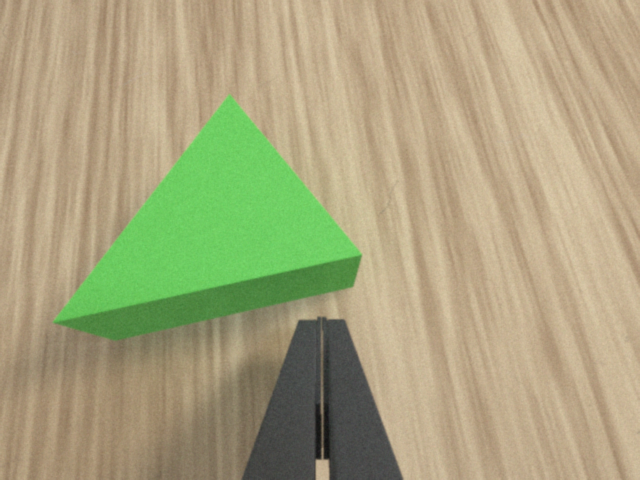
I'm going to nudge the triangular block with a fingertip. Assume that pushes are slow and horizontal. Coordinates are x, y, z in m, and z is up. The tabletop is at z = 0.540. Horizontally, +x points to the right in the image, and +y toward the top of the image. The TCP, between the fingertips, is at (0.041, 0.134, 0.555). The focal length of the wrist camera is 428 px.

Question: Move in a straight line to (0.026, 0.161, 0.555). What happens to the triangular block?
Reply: It slides, and turns counterclockwise by about 15° (seen from above).

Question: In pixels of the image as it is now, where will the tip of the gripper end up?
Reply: (272, 248)

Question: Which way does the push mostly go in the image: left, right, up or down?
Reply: up

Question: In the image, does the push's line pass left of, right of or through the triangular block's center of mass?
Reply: Right of it
